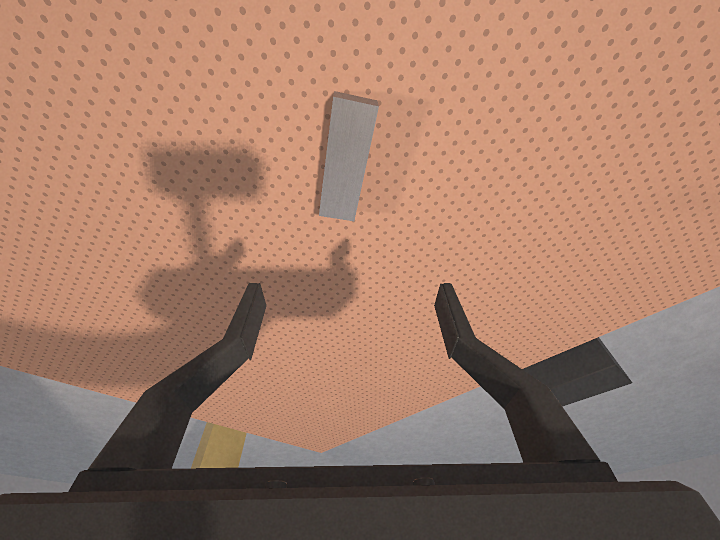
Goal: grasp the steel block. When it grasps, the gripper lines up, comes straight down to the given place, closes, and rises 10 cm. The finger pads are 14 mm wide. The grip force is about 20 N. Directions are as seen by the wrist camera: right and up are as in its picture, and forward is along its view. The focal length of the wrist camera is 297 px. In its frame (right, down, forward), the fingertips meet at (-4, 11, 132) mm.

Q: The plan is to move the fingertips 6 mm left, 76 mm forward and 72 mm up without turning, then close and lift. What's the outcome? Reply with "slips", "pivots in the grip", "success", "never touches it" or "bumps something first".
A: success

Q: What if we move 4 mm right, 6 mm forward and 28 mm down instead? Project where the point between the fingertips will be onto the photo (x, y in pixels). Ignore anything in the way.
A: (360, 352)

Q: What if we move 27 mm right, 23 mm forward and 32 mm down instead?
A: (403, 351)
